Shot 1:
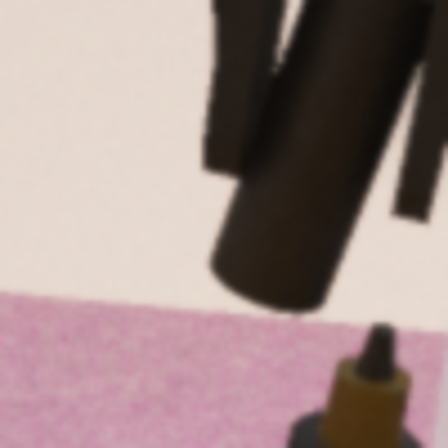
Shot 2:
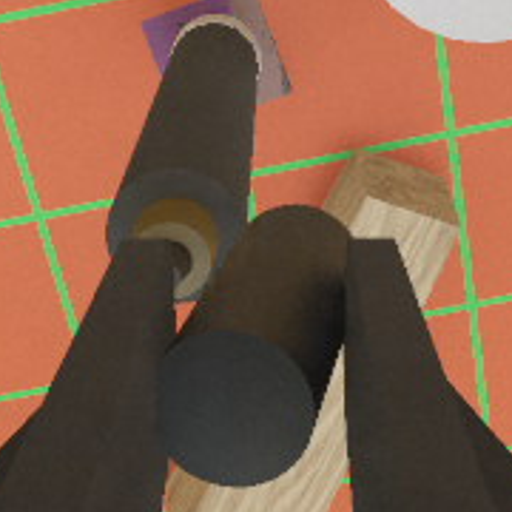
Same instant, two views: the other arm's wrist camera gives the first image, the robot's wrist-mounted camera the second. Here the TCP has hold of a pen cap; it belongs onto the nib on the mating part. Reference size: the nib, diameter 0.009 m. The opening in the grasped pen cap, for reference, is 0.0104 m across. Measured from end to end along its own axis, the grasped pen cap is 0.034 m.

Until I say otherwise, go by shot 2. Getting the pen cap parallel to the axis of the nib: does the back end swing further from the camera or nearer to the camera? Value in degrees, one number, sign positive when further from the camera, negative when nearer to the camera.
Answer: -1
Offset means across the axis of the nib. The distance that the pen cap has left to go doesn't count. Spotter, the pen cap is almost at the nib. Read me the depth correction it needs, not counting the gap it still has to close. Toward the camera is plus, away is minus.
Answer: -3.2 mm
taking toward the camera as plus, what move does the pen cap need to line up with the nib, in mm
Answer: -3.2 mm
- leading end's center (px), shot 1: (266, 283)
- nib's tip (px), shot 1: (384, 327)
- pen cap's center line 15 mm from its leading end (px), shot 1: (316, 151)
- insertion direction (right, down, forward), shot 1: [-0.20, 0.85, 0.49]
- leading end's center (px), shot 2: (297, 267)
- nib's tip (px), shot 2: (166, 278)
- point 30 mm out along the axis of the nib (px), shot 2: (139, 397)
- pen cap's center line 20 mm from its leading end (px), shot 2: (262, 342)
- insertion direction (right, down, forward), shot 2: [0.00, -0.36, 0.93]
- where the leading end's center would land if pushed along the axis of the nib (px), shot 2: (297, 259)
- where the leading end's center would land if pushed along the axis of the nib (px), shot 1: (262, 306)
